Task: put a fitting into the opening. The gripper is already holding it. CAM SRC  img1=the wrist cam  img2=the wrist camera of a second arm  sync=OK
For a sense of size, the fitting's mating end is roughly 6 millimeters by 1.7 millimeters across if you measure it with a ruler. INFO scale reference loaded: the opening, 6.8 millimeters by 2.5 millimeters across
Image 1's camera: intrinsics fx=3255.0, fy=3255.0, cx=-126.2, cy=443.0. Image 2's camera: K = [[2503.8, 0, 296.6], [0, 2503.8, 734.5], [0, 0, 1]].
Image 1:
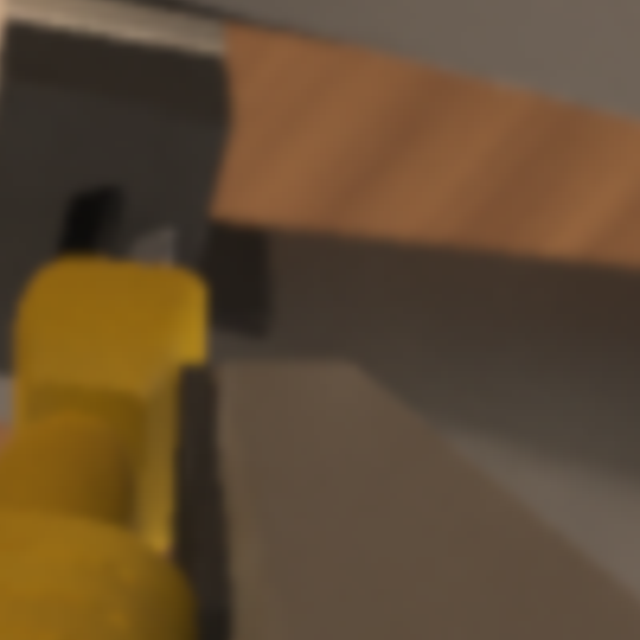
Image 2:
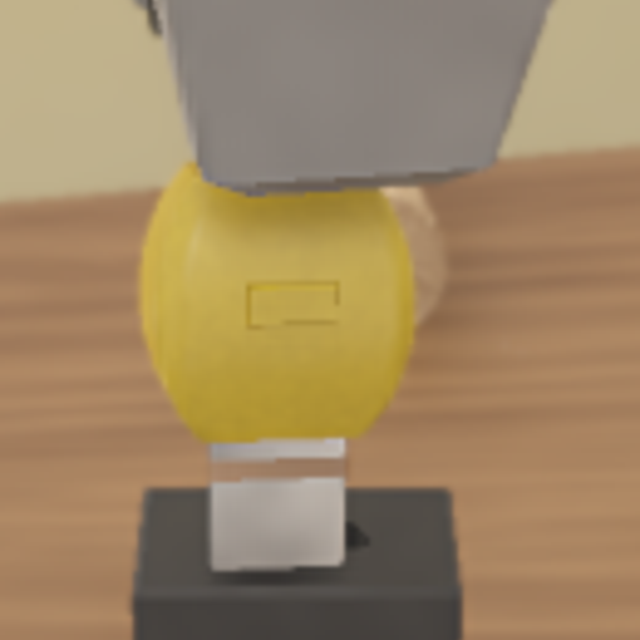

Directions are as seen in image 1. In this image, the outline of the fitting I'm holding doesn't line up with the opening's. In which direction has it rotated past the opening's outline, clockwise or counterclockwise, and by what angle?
Counterclockwise, 10°.
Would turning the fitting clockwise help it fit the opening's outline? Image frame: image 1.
Yes.
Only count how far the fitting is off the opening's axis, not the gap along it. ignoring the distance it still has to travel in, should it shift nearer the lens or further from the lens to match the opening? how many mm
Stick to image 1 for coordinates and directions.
nearer the lens, 1.8 mm
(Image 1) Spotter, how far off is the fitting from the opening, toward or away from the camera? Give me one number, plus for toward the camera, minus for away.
-1.8 mm
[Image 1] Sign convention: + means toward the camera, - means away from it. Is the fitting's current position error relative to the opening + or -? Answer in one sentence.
The error is -.
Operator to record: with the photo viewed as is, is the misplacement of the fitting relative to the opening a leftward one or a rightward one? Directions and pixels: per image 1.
Rightward
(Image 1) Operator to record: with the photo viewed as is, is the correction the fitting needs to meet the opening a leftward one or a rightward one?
Leftward
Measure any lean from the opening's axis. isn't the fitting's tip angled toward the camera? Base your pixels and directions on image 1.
no
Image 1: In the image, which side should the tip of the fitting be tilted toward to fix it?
Left
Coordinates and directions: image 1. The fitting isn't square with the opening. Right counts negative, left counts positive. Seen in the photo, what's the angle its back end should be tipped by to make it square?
-11°
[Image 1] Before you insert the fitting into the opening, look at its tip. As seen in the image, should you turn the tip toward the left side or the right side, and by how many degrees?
The left side, 11 degrees
